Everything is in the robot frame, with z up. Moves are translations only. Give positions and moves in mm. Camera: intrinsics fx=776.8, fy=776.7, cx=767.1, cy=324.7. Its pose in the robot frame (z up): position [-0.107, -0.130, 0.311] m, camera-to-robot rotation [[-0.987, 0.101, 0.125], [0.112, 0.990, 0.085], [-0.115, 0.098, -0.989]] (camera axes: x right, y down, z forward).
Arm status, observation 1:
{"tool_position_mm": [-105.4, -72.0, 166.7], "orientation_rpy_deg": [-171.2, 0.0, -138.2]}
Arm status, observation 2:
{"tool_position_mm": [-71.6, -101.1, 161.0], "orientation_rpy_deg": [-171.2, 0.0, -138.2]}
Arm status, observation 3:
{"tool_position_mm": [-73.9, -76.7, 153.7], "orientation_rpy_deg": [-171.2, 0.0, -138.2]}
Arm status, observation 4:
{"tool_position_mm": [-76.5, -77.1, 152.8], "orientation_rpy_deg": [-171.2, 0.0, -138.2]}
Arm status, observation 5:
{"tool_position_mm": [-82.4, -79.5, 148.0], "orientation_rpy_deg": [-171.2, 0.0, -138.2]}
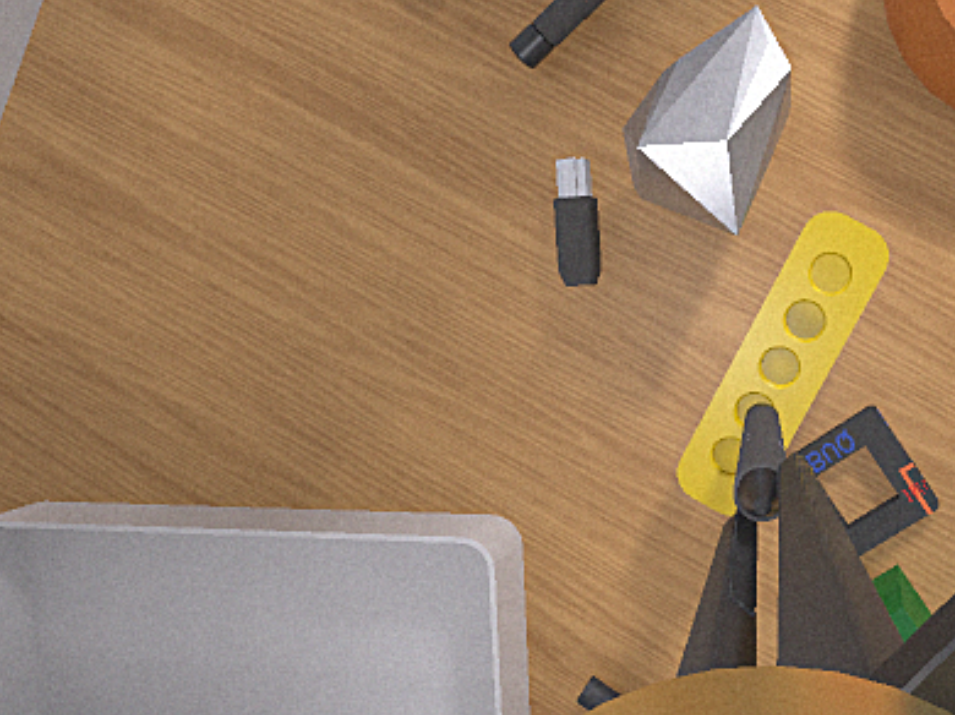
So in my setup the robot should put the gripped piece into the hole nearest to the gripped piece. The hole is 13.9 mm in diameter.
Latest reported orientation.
[-171.2, 0.0, -138.2]
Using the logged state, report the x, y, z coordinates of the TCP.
[-82.4, -79.5, 148.0]
